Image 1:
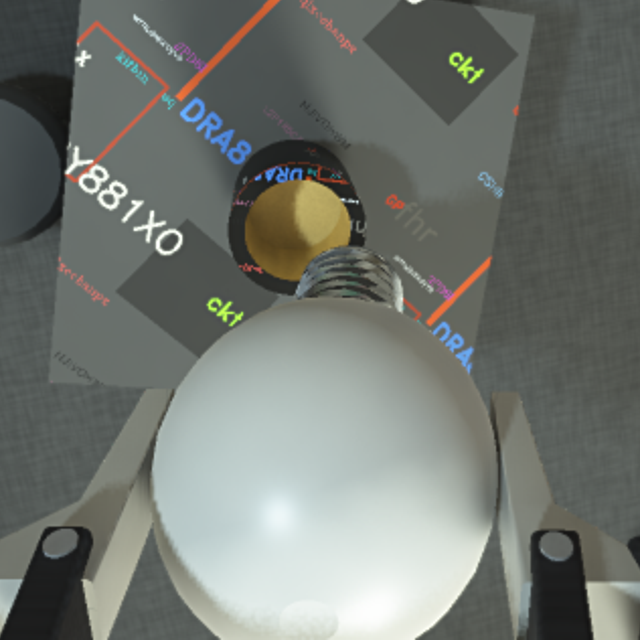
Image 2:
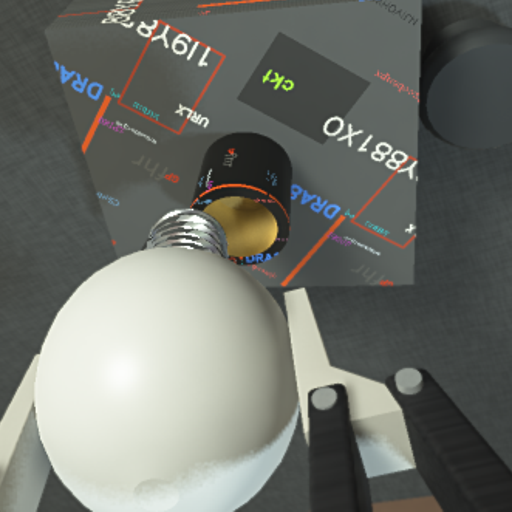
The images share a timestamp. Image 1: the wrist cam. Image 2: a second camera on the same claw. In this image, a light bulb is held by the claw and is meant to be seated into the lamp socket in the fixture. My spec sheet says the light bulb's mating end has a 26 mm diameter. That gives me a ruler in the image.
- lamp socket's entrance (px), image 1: (298, 230)
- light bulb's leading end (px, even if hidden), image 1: (350, 289)
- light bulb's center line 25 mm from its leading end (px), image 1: (342, 349)
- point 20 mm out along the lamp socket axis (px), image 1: (301, 255)
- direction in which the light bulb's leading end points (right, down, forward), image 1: [-0.01, -0.36, 0.93]
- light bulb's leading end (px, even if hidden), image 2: (188, 242)
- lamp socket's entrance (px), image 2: (238, 227)
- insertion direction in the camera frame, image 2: [0.11, -0.54, 0.84]
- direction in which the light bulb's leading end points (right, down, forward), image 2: [-0.01, -0.36, 0.93]
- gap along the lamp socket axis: 16.4 mm
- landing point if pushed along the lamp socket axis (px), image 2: (196, 209)
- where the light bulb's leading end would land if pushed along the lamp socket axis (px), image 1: (344, 267)
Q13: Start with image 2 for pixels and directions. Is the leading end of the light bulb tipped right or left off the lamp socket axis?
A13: left
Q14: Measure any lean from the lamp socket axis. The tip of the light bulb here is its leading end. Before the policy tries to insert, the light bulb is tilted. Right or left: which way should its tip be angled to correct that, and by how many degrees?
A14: Right, 4 degrees
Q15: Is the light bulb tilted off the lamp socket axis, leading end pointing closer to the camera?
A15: no
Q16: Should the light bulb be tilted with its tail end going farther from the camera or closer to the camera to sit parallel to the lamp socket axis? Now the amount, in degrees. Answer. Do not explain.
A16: 13 deg farther
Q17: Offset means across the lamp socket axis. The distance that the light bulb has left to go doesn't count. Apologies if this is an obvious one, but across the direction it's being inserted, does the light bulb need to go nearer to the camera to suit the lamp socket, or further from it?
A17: further
